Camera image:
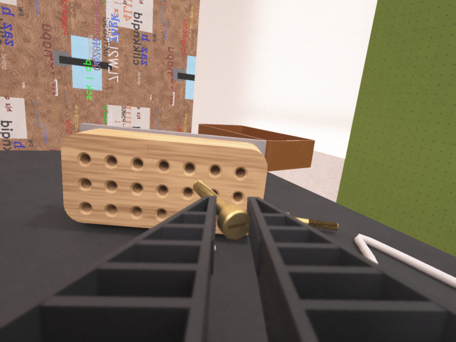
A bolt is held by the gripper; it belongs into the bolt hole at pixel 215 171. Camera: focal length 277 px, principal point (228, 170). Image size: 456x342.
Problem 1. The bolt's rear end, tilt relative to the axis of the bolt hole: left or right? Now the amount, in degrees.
right, 23.2 degrees

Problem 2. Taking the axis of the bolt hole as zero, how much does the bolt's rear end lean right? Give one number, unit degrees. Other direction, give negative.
23.2

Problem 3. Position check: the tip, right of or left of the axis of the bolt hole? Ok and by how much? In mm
left, 7.0 mm

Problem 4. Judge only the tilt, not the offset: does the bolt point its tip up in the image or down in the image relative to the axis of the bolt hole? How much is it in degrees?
up, 3.1 degrees

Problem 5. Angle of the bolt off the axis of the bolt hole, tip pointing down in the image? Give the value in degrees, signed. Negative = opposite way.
-3.1

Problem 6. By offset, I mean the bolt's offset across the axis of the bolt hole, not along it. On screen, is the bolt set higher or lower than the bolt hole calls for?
higher

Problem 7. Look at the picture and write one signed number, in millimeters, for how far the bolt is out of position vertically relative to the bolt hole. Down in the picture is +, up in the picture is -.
-2.6 mm
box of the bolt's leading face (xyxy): [192, 180, 204, 191]
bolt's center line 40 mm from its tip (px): (234, 221)
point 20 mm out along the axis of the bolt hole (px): (214, 180)

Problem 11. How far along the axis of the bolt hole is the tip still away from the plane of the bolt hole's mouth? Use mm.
Can't tell exactly when looking along the axis: probably 28 to 47 mm. A look from the side would help.
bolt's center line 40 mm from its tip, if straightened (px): (188, 220)
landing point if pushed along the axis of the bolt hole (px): (203, 167)
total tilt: 23.4 degrees
